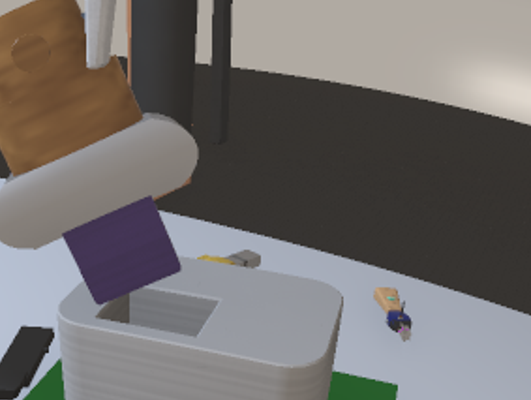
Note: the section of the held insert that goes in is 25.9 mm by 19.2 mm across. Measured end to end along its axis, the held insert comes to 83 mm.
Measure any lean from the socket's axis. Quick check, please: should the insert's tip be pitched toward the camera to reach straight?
No
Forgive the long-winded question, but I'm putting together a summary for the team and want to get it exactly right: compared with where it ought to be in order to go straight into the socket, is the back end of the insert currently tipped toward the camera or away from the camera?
Away
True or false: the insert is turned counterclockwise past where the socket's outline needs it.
True
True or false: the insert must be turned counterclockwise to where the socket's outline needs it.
False
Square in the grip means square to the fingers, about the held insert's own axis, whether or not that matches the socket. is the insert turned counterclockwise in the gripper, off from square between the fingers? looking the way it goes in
yes
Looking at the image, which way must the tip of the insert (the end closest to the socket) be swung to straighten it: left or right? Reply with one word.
left
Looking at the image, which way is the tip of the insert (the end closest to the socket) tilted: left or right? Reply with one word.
right
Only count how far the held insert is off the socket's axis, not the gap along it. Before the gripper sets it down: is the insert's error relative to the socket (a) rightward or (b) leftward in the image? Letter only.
b
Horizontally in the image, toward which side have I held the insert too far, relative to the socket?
The left.
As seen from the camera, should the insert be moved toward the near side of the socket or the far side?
near
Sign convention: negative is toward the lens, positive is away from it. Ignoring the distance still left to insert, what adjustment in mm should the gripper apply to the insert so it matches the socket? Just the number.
-3.4
